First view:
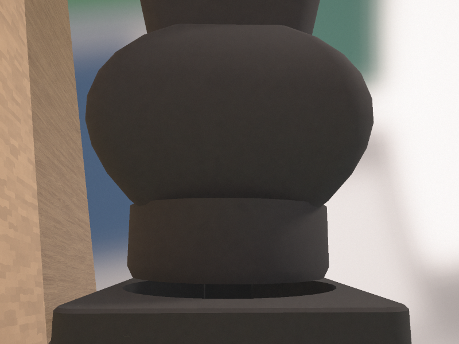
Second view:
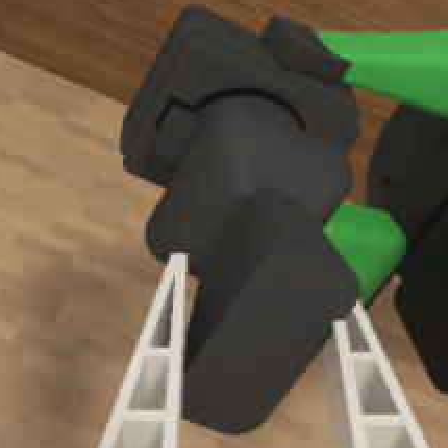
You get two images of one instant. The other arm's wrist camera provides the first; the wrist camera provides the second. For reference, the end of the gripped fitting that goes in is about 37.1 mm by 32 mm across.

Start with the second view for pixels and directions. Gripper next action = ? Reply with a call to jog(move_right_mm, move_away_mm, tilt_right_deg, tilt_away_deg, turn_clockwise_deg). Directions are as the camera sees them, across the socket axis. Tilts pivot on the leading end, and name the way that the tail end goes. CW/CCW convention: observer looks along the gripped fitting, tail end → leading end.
jog(0.1, -0.2, 0, 0, 0)
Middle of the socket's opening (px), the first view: (229, 285)
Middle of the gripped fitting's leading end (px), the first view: (228, 275)
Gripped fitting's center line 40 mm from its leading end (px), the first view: (229, 45)
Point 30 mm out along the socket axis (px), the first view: (229, 107)
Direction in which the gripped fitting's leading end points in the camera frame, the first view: [-0.01, 0.99, -0.17]
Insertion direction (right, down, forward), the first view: [0.00, 0.99, -0.17]
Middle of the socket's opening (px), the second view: (241, 149)
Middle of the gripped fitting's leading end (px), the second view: (241, 152)
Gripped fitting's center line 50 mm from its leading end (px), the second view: (254, 276)
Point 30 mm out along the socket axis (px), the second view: (248, 216)
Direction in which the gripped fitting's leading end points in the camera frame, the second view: [-0.03, -0.50, 0.86]
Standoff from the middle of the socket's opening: 2 mm
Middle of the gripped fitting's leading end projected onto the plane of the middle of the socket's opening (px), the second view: (240, 149)
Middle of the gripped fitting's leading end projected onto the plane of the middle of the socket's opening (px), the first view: (228, 285)
